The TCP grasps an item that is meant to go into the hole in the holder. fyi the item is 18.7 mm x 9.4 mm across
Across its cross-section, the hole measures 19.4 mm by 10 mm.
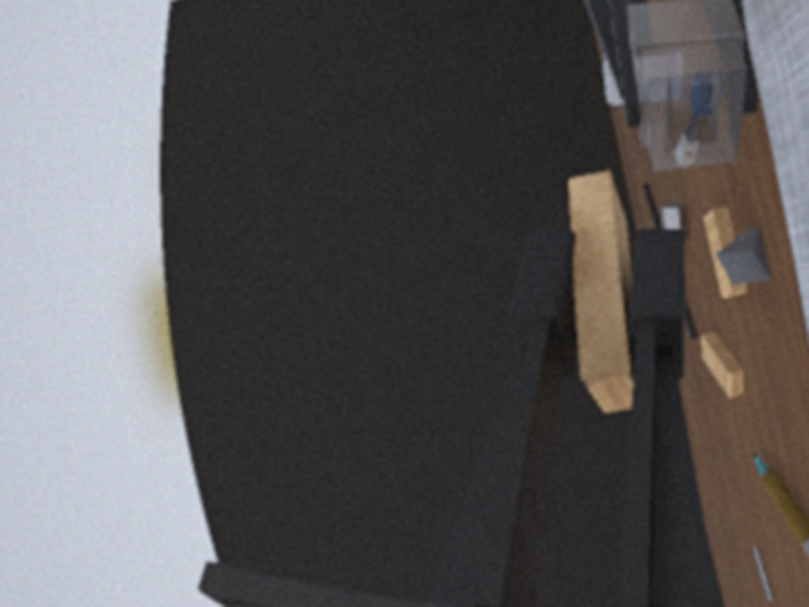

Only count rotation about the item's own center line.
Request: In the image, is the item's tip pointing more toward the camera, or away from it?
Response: away
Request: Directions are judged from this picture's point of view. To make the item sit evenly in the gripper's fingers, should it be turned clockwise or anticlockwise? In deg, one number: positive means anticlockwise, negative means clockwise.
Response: -6
